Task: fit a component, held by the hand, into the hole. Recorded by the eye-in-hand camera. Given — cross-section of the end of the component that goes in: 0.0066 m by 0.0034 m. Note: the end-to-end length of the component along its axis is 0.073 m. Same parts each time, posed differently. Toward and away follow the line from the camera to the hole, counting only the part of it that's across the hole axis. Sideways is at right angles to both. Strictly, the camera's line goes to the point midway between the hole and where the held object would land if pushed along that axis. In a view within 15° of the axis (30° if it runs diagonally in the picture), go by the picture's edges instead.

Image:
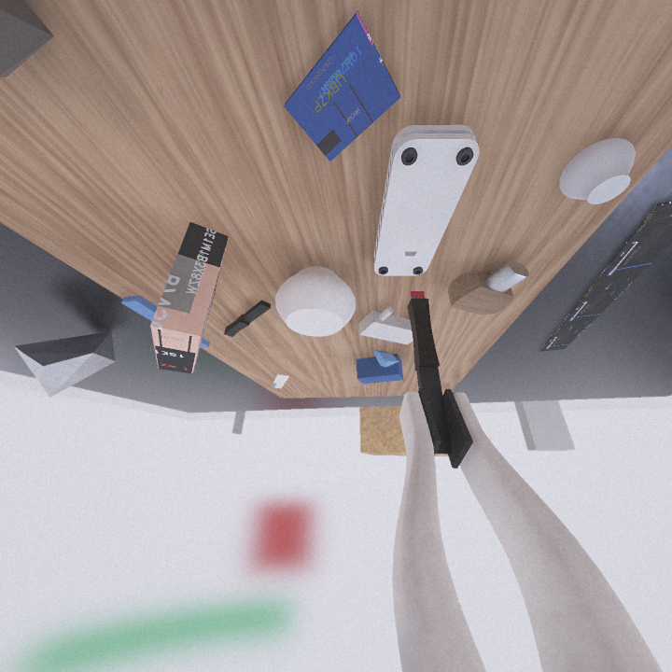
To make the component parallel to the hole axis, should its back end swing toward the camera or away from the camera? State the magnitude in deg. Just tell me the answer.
0°

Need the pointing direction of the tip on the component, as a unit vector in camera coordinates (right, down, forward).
[0.02, -0.90, 0.44]

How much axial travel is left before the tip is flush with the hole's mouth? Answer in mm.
26 mm

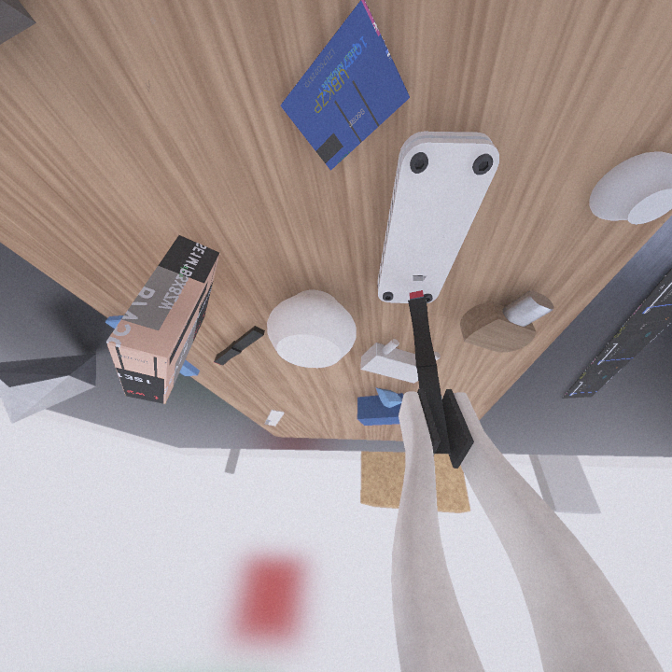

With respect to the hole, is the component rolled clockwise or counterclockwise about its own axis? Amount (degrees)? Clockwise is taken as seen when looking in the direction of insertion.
counterclockwise, 21°

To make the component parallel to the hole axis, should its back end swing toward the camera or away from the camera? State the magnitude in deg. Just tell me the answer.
toward, 9°

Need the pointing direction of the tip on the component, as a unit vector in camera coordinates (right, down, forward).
[0.02, -0.90, 0.44]

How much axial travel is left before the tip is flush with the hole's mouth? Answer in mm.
4 mm

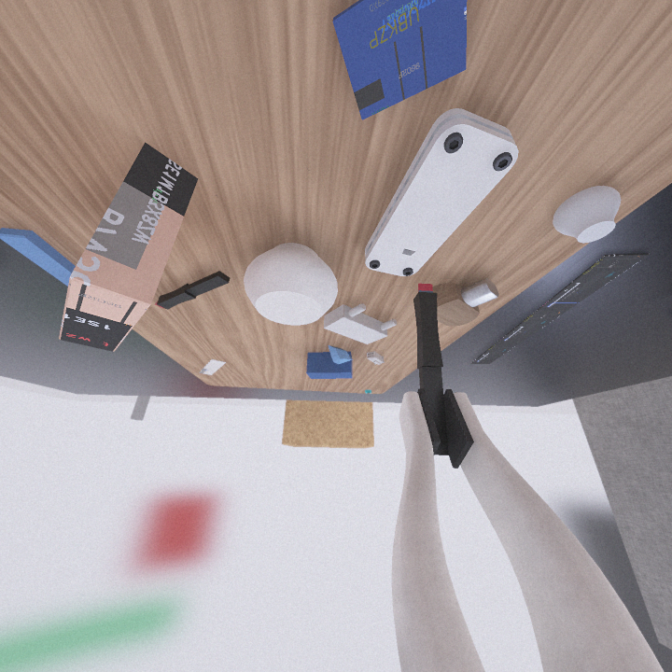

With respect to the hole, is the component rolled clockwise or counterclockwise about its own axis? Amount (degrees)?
counterclockwise, 15°

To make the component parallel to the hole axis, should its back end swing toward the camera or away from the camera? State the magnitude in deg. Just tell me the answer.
toward, 6°

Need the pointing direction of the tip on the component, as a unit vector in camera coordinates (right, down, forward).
[0.04, -0.95, 0.31]

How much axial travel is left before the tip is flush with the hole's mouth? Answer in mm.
22 mm

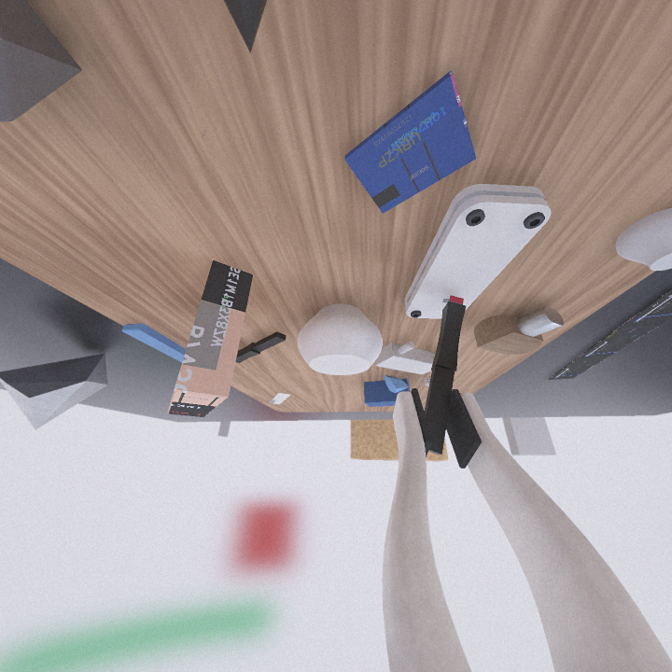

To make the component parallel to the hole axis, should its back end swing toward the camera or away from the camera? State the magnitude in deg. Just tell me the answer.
away, 9°

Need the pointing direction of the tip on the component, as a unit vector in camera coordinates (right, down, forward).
[0.33, -0.84, 0.42]

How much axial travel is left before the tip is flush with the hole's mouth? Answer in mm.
2 mm

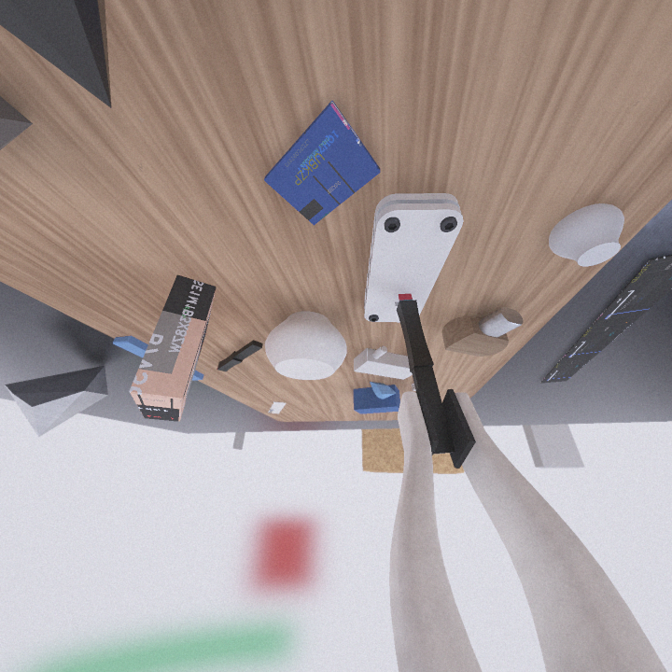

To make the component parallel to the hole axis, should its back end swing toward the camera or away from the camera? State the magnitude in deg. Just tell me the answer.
toward, 2°

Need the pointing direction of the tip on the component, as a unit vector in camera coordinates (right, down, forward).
[-0.07, -0.88, 0.47]

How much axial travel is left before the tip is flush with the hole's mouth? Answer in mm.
0 mm

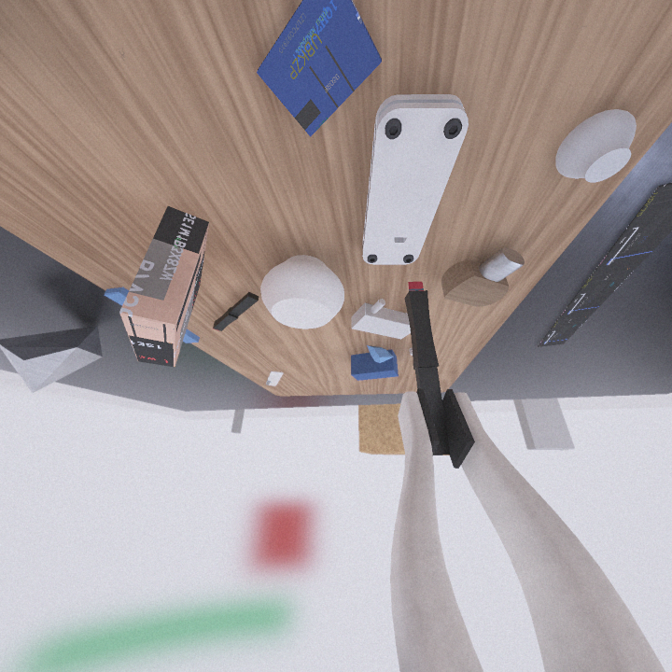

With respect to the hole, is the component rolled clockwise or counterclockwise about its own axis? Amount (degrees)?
0°

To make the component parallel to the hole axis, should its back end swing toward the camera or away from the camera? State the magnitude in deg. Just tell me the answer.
toward, 11°

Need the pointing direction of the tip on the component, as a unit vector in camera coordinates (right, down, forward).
[-0.05, -0.96, 0.26]

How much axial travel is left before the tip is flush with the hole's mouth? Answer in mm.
29 mm

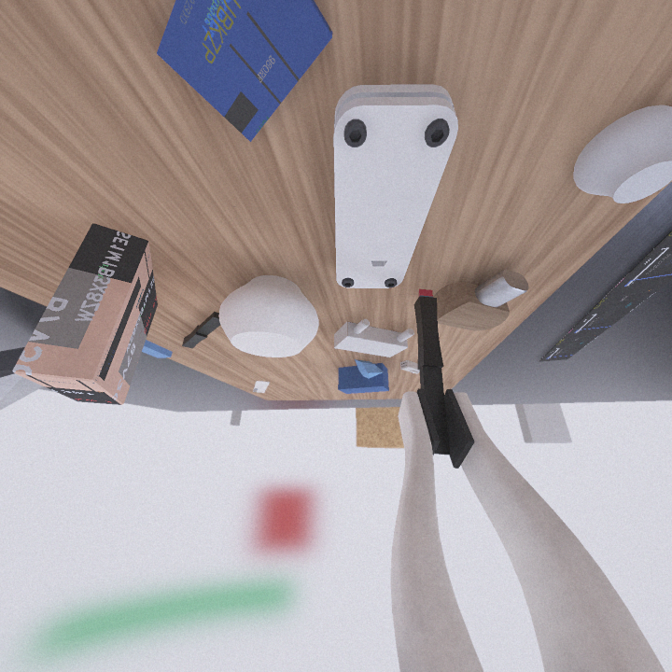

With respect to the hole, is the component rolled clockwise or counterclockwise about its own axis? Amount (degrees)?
clockwise, 4°

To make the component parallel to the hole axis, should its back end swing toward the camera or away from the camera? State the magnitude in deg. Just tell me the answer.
away, 1°

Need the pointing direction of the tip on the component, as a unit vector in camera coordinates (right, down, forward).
[0.07, -0.91, 0.41]

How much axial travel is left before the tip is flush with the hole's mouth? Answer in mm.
1 mm
